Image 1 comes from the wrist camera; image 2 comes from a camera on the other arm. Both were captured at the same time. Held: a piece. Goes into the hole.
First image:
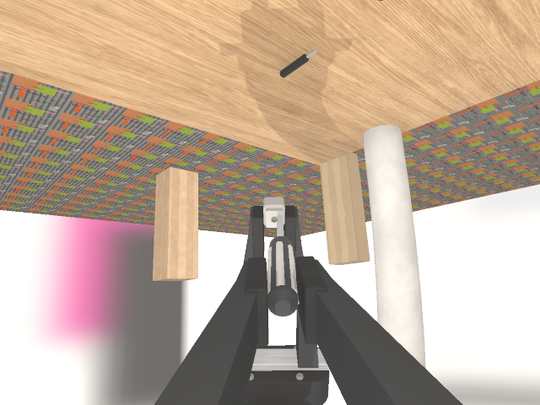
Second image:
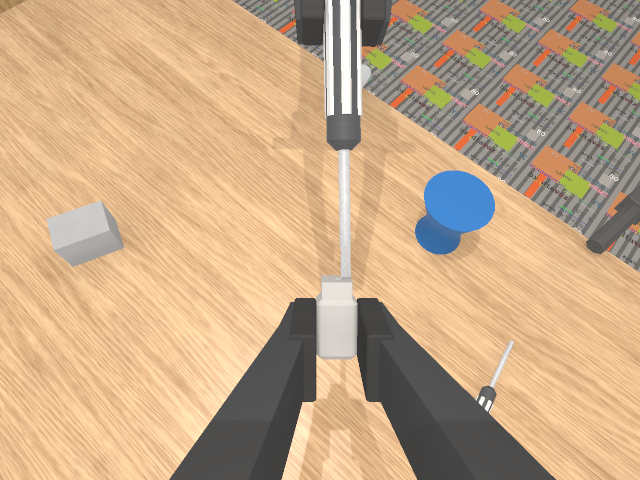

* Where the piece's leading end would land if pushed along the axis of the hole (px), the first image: [279, 217]

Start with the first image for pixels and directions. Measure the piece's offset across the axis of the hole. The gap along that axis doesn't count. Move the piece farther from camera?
Yes

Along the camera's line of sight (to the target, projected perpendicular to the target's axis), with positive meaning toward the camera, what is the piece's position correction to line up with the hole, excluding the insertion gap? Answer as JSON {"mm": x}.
{"mm": -1}
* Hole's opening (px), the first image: [274, 219]

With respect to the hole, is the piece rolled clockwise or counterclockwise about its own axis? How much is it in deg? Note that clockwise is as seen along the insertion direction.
Unclear from this view: somewhere between 11 degrees clockwise and 29 degrees counterclockwise. I'd look again from closer, or from another side.
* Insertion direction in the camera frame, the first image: [0.00, -0.29, 0.96]
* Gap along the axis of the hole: 0 mm
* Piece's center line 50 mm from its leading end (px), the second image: [343, 115]

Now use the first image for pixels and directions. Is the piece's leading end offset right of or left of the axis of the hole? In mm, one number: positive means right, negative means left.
3

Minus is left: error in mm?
3 mm
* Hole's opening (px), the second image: [336, 278]
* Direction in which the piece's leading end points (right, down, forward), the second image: [0.02, 1.00, 0.07]
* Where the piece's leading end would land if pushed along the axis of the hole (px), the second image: [345, 277]
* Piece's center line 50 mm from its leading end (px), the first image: [281, 253]

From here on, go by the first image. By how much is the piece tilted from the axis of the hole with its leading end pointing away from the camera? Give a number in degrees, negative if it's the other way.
2

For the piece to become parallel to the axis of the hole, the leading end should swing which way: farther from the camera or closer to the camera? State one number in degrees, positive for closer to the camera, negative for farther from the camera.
2
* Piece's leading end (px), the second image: [345, 277]
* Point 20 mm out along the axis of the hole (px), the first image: [275, 233]
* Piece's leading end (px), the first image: [279, 217]
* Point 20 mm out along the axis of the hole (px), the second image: [336, 214]

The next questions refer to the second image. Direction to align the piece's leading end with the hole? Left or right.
Left

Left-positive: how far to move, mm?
3 mm
